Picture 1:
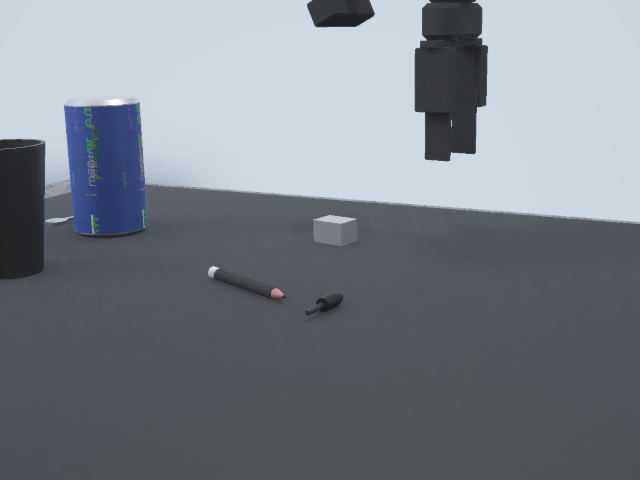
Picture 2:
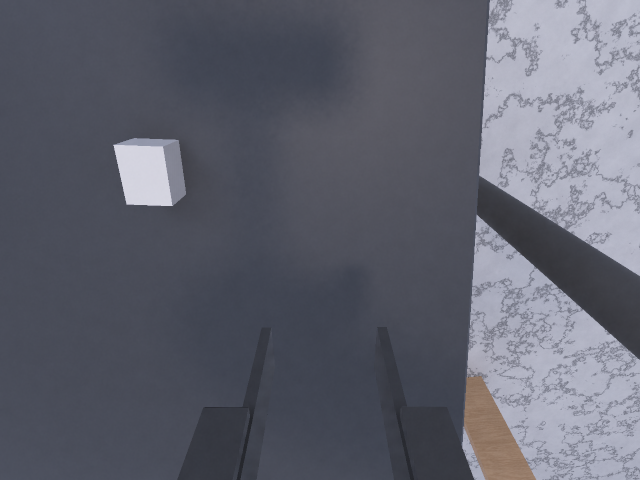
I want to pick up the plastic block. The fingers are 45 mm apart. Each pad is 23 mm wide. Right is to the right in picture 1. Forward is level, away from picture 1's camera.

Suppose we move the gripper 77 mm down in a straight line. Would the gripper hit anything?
Yes
